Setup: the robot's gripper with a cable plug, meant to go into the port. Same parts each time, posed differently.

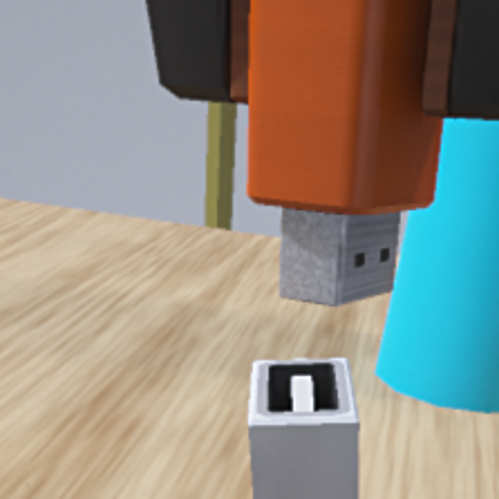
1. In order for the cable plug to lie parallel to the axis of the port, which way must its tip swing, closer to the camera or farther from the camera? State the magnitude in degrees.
farther, 6.6°
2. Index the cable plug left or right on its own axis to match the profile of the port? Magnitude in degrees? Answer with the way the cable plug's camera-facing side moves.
right, 30.8°
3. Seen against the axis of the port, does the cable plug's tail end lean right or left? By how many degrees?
right, 4.7°
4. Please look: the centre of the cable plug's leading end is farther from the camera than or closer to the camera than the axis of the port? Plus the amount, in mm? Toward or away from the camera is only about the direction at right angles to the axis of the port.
farther, 3 mm
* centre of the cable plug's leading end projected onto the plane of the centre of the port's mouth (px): [338, 373]

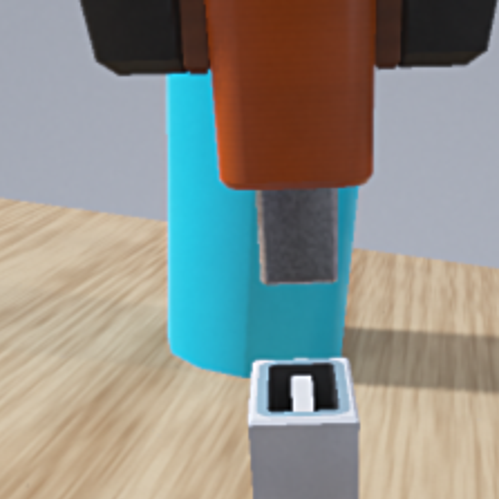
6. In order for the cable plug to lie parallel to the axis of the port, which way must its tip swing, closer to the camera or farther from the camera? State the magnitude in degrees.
closer, 0.3°
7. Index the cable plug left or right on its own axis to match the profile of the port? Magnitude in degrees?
0.0°
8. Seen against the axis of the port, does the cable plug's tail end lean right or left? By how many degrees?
left, 0.2°
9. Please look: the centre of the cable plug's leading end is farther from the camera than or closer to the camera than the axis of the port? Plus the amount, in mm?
0 mm
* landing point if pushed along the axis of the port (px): [302, 386]

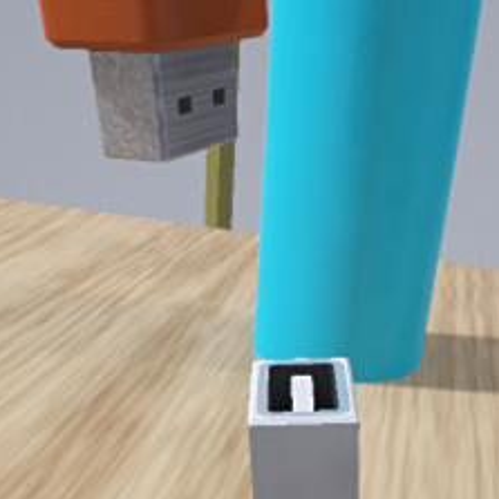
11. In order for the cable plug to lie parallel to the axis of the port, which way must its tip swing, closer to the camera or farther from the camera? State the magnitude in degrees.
closer, 1.5°
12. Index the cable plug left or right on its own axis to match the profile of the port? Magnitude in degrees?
right, 27.5°
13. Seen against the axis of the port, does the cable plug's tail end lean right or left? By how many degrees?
right, 0.4°
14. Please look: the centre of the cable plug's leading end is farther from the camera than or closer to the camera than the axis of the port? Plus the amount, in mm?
farther, 4 mm
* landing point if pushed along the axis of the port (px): [197, 376]

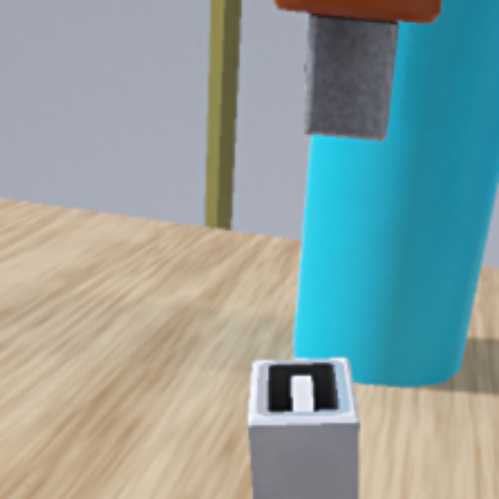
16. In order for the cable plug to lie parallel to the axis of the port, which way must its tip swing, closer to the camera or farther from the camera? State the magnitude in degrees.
0.0°
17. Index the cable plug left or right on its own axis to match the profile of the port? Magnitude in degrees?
right, 1.3°
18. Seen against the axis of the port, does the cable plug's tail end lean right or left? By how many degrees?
right, 5.6°
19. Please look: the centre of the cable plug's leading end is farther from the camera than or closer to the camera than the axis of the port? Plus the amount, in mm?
0 mm
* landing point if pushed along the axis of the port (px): [342, 384]

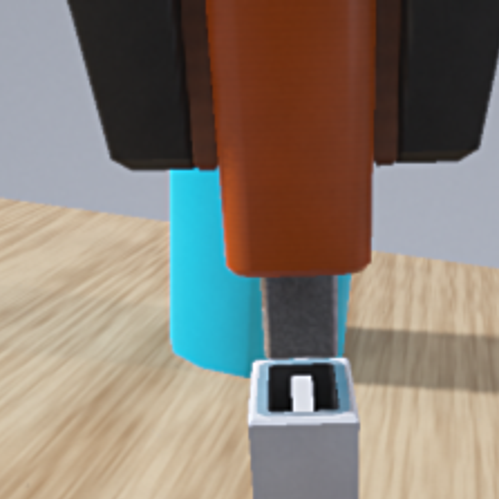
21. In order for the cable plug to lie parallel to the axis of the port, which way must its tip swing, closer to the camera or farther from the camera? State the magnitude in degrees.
0.0°
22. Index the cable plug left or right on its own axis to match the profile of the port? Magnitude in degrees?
0.0°
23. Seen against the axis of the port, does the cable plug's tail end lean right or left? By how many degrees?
0.0°
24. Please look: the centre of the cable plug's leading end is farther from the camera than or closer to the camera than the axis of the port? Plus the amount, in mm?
0 mm
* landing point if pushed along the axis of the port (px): [302, 386]

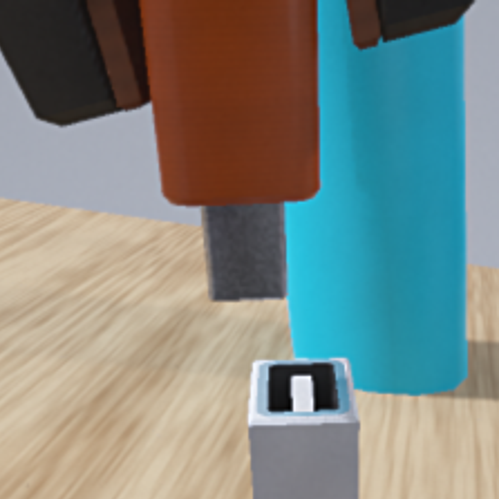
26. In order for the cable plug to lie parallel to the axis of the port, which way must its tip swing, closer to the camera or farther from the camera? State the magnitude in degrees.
0.0°
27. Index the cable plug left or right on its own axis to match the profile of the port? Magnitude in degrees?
left, 3.3°
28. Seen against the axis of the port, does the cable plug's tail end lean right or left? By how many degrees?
0.0°
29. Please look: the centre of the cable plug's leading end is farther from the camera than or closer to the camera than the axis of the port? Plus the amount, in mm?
closer, 3 mm
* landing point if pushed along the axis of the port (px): [254, 399]

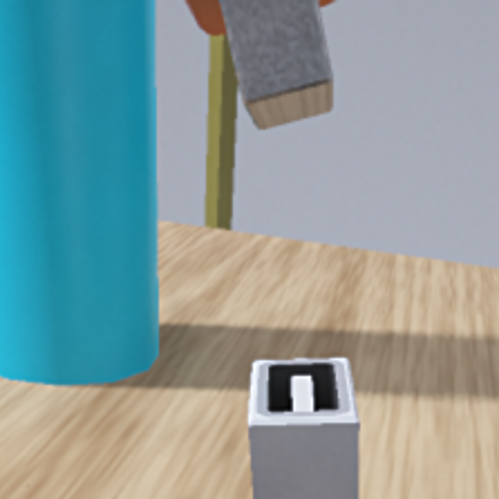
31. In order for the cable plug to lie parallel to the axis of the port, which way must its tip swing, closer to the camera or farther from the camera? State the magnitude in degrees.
farther, 15.3°
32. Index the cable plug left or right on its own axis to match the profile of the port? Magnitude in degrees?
right, 1.1°
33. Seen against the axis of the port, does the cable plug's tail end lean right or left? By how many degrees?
left, 11.5°
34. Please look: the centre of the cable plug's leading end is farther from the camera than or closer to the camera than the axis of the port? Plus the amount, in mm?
closer, 5 mm
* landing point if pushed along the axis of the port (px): [301, 408]

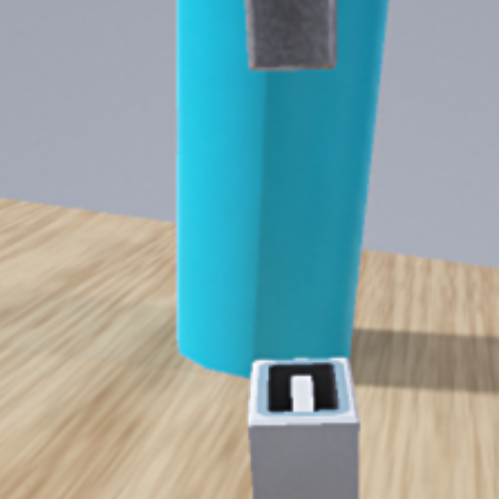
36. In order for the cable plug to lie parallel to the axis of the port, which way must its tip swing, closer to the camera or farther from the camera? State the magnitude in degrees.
0.0°
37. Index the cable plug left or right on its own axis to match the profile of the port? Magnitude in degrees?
0.0°
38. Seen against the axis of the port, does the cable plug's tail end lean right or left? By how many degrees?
right, 0.1°
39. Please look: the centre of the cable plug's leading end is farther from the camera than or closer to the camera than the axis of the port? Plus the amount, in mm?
0 mm
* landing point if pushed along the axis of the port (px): [302, 386]
